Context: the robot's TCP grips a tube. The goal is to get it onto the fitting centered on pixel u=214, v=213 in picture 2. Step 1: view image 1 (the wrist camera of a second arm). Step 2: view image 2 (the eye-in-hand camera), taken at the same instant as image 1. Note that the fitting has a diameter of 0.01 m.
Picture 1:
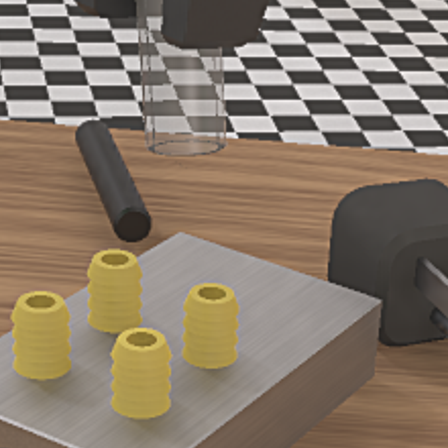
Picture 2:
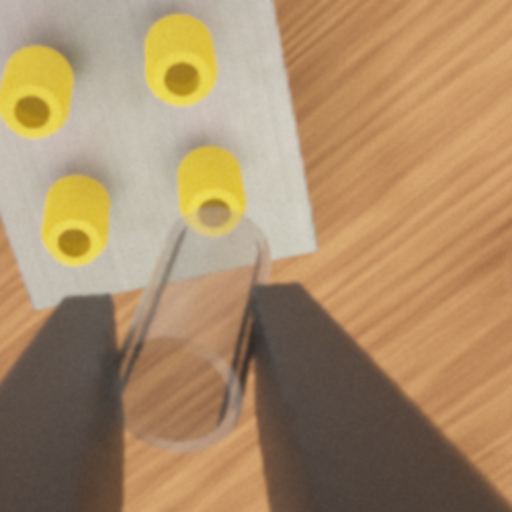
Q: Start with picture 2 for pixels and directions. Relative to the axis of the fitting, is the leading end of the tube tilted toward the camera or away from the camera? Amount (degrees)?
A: 5 degrees away

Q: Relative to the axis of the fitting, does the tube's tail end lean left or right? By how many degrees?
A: 11 degrees left

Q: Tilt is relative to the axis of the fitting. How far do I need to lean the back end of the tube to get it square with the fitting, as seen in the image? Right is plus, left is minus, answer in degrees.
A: 11°

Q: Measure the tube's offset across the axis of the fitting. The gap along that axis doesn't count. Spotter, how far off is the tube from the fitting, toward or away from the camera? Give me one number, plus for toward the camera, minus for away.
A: +10.6 mm

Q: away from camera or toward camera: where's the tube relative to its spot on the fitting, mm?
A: toward camera, 10.6 mm

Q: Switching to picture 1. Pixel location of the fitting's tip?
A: [141, 339]

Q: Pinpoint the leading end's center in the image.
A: [186, 147]

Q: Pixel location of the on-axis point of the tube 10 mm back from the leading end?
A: [182, 84]

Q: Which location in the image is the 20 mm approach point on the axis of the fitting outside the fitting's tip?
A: [142, 230]

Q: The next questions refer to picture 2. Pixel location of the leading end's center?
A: [217, 256]

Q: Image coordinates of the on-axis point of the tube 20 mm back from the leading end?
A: [191, 340]

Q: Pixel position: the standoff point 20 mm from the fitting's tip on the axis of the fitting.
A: [222, 284]

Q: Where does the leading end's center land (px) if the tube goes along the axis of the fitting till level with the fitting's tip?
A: [204, 147]

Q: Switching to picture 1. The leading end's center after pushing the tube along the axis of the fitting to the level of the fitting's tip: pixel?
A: [181, 316]
